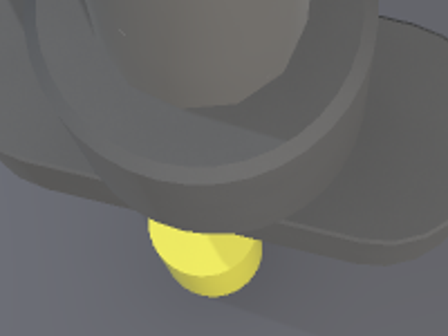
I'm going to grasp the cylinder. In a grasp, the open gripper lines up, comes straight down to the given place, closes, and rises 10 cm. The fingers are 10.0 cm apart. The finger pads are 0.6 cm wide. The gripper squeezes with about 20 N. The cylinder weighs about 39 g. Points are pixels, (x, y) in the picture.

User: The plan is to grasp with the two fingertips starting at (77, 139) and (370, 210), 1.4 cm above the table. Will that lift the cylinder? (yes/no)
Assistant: no
